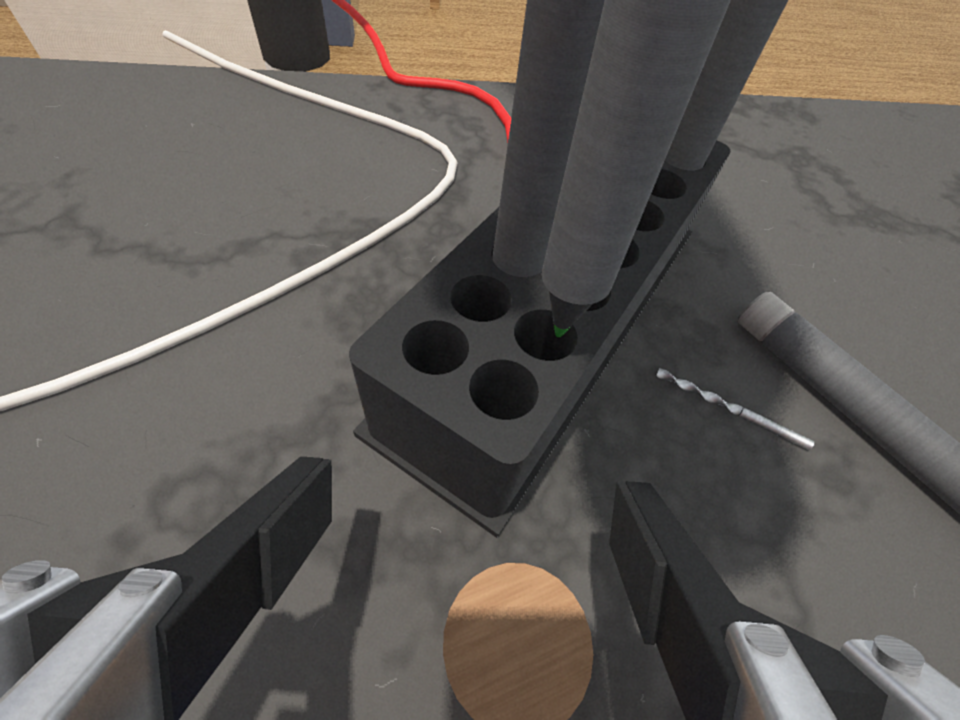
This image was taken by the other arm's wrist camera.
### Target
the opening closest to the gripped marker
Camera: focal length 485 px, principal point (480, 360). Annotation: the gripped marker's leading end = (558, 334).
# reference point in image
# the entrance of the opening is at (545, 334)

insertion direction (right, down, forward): [-0.08, 0.56, 0.83]
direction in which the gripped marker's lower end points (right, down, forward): [-0.06, 0.57, 0.82]
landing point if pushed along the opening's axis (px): (558, 335)
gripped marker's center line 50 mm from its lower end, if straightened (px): (615, 173)
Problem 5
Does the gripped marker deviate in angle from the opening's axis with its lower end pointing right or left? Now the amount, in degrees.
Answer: right, 1 deg
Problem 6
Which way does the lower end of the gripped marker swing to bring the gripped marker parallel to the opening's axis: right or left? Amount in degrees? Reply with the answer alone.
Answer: left, 1 deg
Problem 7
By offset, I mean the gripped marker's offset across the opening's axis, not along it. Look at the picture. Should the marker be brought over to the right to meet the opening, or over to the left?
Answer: left
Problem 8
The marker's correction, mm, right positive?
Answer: -3.3 mm
